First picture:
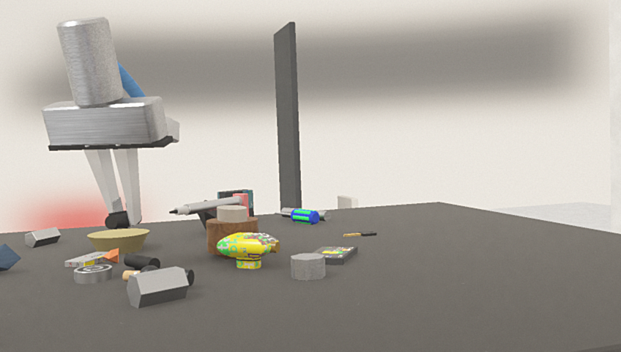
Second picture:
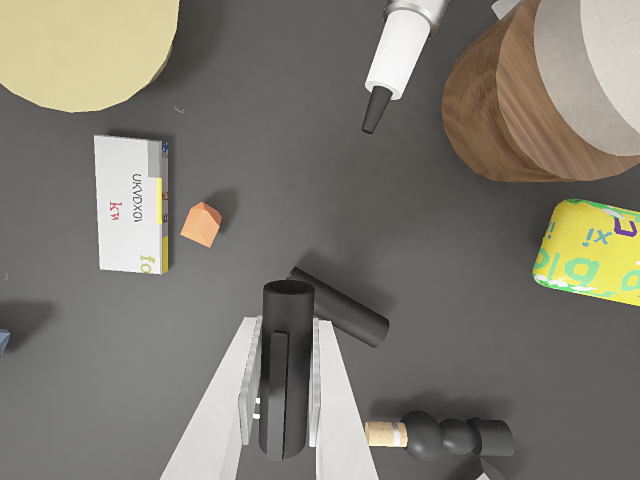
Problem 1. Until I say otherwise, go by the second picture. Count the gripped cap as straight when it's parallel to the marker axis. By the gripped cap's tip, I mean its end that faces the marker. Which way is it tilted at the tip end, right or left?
left
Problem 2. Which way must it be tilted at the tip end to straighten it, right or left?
right
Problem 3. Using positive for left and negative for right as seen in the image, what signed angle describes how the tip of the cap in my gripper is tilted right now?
17.4°
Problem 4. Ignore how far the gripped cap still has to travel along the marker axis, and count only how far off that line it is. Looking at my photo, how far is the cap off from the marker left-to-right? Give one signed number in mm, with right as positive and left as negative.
-4.4 mm
